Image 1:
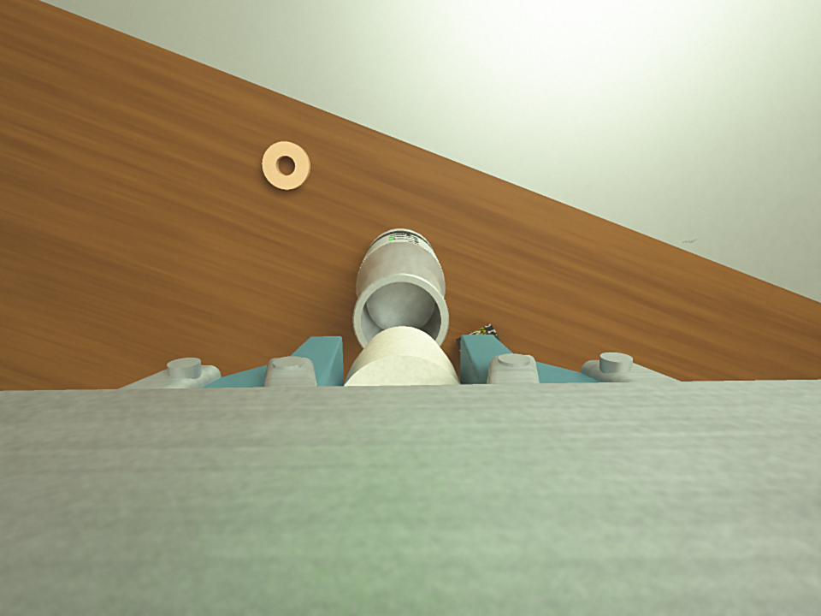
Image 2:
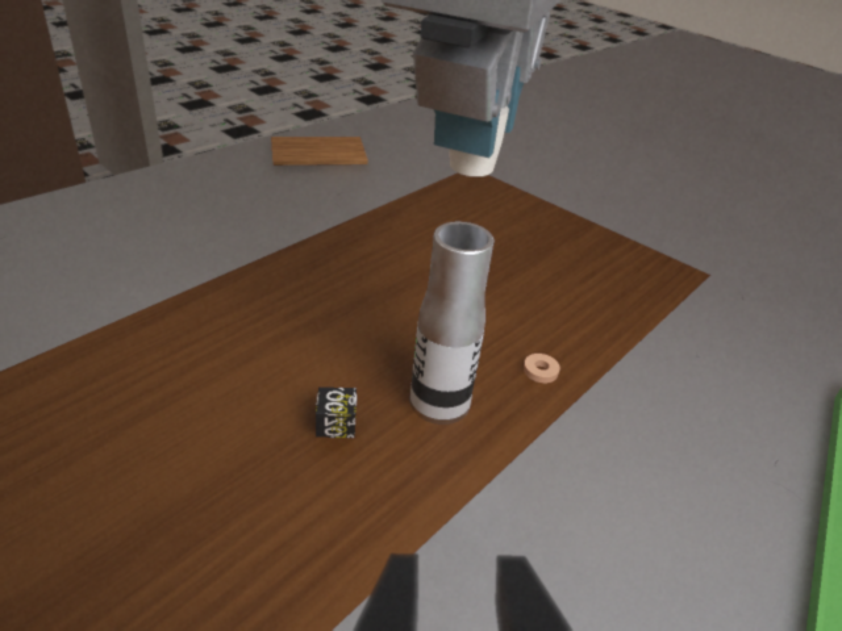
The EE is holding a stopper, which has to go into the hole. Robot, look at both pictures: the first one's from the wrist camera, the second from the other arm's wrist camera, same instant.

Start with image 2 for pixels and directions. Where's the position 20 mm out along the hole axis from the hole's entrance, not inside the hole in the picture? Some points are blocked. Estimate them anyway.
(469, 196)
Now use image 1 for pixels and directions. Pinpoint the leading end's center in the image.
(402, 366)
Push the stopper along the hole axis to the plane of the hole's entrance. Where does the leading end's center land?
(401, 325)
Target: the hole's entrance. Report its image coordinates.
(401, 321)
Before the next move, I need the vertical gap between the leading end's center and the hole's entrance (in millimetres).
34 mm
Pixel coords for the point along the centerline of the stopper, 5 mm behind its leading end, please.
(402, 374)
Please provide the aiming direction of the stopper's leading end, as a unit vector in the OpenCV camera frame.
[-0.02, -0.25, 0.97]
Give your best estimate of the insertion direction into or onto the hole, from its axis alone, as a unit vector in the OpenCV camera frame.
[-0.02, -0.24, 0.97]
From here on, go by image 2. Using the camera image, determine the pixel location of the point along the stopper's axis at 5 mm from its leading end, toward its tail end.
(473, 155)
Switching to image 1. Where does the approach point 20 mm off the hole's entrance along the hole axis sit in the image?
(401, 342)
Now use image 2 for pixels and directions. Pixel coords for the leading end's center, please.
(471, 166)
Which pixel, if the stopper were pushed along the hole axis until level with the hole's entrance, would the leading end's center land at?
(461, 236)
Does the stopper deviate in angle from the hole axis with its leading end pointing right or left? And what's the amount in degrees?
0°
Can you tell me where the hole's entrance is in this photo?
(464, 236)
